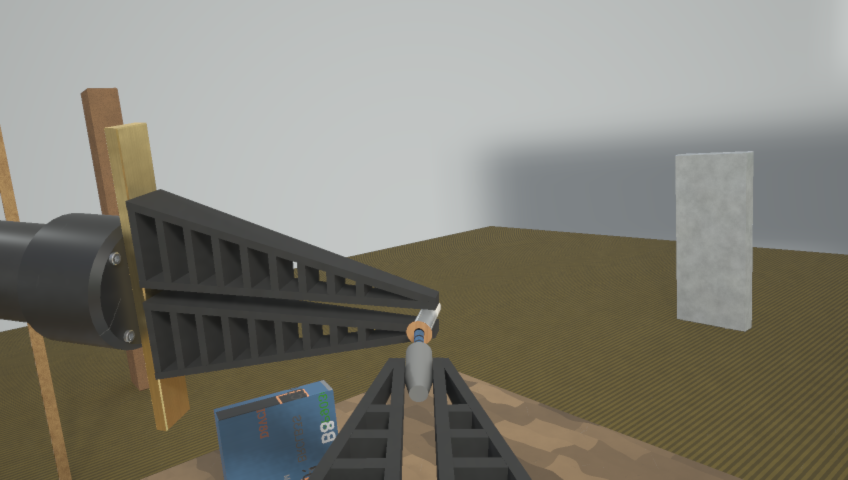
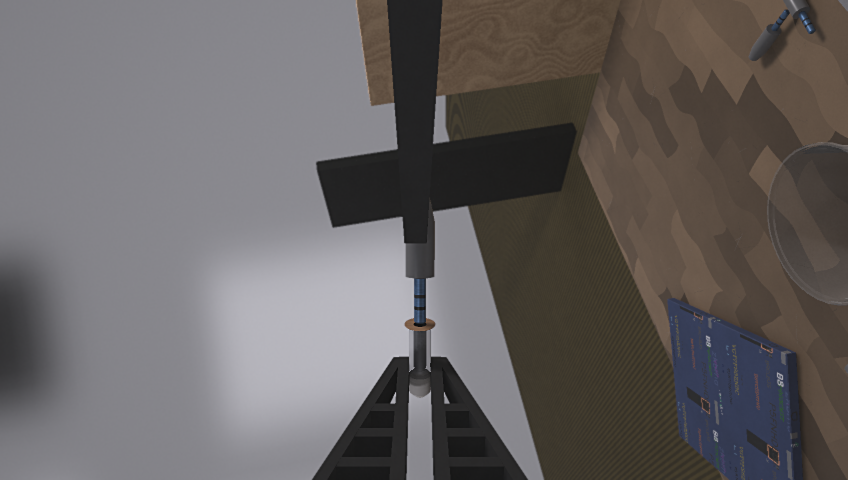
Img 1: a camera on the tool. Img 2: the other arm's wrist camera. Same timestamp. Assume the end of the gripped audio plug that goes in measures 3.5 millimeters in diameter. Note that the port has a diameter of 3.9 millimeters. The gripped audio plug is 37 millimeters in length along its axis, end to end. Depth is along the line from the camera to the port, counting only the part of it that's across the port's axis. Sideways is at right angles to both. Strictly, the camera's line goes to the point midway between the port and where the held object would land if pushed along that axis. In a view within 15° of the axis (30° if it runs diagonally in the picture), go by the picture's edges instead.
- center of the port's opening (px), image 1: [419, 333]
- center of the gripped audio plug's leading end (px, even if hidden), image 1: [419, 333]
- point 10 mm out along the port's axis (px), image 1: [412, 346]
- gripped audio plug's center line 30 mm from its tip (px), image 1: [418, 380]
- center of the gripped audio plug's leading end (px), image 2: [420, 323]
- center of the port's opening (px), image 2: [419, 324]
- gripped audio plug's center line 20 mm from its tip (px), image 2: [420, 256]
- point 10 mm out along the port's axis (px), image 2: [419, 293]
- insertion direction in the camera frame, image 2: [0.00, 0.95, 0.30]
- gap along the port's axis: 0.4 mm
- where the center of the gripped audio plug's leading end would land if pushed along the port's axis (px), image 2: [420, 324]
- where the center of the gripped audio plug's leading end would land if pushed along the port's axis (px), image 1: [419, 333]
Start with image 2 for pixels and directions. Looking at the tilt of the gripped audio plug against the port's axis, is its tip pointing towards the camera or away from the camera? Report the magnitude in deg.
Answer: towards, 13°
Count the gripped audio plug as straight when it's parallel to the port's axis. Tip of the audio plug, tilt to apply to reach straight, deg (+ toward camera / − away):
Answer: -13°
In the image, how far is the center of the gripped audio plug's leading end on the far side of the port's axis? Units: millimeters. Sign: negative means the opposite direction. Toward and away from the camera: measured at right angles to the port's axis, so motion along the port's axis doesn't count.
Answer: 0.0
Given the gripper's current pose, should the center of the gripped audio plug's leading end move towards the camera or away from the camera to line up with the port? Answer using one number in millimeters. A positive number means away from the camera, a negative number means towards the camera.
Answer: 0.0
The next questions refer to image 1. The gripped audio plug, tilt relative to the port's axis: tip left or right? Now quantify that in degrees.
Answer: left, 12°
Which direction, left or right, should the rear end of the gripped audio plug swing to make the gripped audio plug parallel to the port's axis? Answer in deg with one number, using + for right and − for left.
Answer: -12
